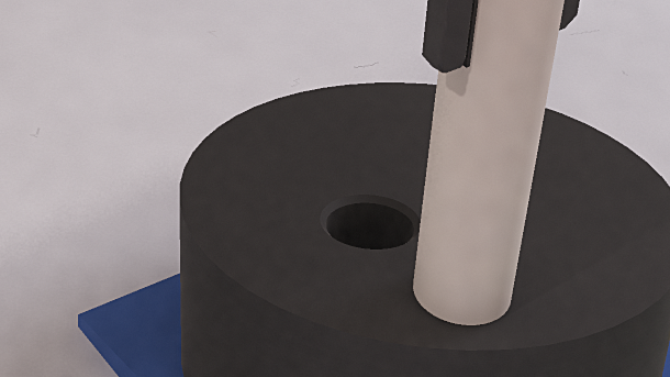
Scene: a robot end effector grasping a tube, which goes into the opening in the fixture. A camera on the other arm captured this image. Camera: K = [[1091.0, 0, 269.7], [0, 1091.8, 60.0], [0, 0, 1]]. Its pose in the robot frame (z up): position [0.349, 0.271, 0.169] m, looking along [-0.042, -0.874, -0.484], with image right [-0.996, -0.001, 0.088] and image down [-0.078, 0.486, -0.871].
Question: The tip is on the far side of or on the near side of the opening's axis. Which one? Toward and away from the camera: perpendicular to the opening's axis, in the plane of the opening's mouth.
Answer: Near side
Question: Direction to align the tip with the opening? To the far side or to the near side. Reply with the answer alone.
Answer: Far side
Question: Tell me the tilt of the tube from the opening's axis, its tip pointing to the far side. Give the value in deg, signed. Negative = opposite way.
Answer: 6
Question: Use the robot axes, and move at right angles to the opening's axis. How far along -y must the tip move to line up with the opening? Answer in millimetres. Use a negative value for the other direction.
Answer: 22.5
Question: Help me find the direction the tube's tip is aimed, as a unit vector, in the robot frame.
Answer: [-0.06, -0.01, -1.00]
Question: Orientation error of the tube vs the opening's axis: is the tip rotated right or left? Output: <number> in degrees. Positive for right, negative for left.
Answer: -1
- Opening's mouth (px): x=370, y=220
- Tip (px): x=461, y=290
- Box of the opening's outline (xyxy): [326, 197, 414, 245]
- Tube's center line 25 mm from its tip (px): x=480, y=166
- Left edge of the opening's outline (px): x=326, y=216
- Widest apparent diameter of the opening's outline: 88 px
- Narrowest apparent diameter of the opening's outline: 47 px
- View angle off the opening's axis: 58°
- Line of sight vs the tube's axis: 49°
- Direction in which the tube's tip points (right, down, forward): [-0.03, 0.87, 0.50]
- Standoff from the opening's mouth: 1.2 mm
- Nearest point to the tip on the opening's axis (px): x=370, y=215
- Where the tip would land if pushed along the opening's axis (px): x=461, y=296
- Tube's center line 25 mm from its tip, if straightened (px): x=477, y=157
